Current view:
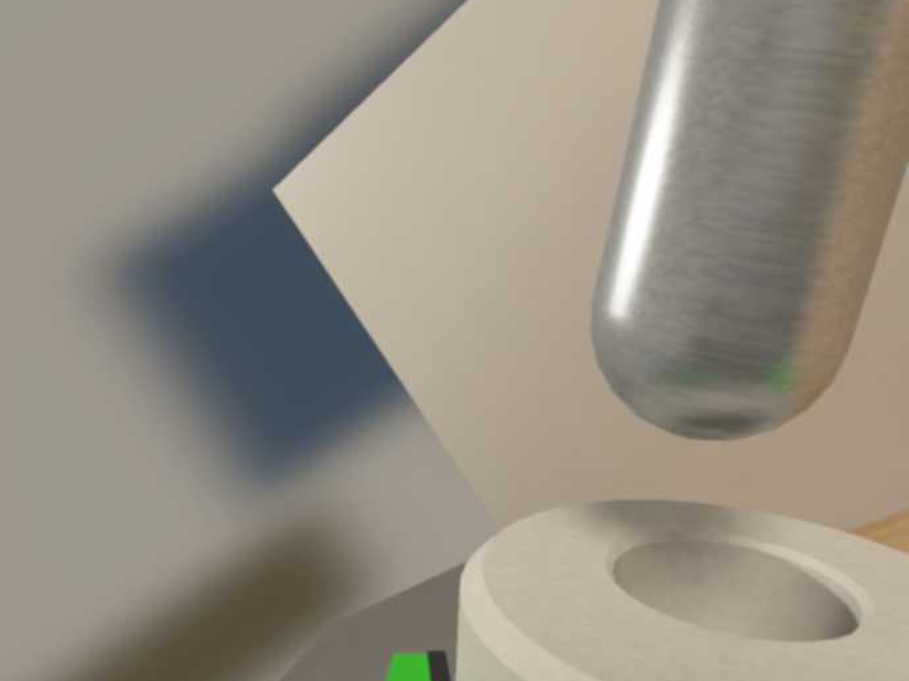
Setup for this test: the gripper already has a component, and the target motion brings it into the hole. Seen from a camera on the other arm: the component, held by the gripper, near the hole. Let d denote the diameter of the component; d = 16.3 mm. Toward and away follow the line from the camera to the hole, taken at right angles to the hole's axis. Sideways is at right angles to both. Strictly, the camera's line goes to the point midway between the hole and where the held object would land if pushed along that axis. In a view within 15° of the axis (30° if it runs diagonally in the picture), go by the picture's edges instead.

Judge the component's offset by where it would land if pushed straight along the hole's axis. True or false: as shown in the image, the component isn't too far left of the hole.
False
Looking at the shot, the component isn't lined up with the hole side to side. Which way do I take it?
Right
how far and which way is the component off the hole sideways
4.2 mm left
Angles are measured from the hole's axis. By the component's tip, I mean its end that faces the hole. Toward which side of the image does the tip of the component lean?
Left
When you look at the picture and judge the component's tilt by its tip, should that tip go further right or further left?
The tip should go further right.
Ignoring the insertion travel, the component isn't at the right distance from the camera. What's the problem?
It's too close to the camera.
